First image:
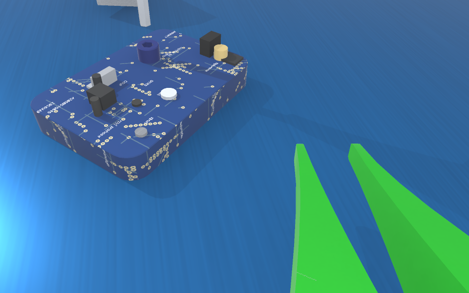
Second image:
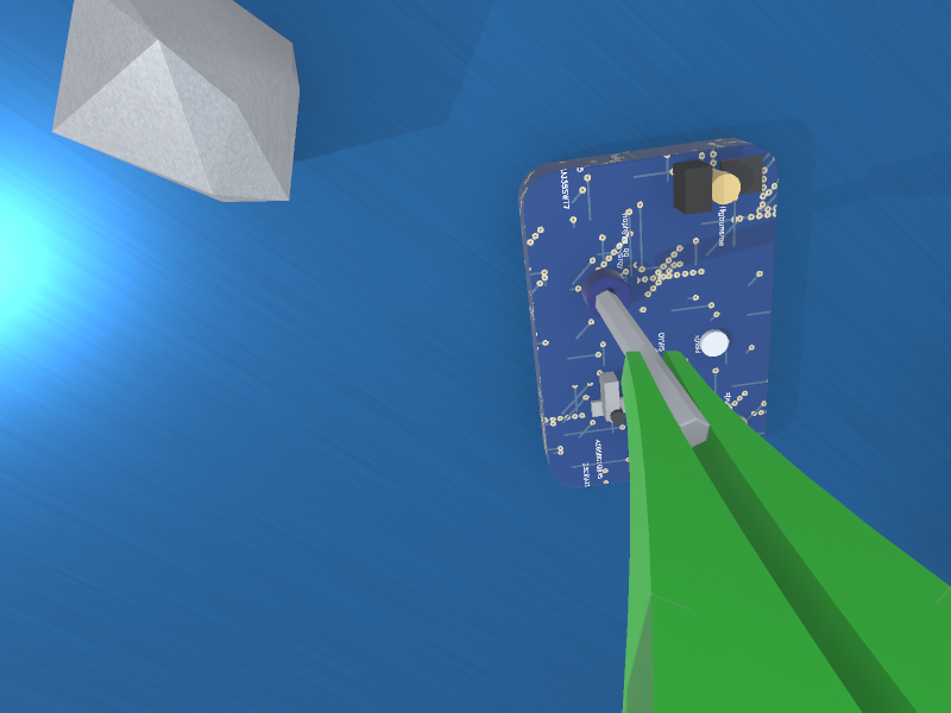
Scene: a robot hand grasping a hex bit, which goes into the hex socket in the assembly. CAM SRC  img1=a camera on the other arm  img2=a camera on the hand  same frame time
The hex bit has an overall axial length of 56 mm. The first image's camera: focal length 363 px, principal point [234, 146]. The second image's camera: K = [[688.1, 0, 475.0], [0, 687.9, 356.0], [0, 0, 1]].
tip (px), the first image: [145, 24]
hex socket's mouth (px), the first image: [147, 44]
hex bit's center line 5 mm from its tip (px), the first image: [144, 13]
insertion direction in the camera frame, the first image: [-0.05, 0.72, 0.69]
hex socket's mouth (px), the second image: [610, 298]
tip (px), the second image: [605, 300]
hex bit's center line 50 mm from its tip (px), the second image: [681, 414]
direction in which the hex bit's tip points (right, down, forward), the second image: [-0.05, -0.41, 0.91]
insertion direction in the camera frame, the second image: [-0.05, -0.41, 0.91]
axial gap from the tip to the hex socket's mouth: 7.6 mm
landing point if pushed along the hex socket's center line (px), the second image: [598, 289]
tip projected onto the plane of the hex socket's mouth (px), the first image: [147, 40]
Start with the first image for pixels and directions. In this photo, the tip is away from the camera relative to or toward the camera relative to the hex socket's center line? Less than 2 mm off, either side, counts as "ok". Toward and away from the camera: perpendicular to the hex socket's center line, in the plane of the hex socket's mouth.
away
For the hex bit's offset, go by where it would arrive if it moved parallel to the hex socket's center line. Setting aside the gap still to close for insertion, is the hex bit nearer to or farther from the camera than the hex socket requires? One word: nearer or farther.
farther
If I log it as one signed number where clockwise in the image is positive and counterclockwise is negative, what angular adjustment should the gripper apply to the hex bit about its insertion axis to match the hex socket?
-8°
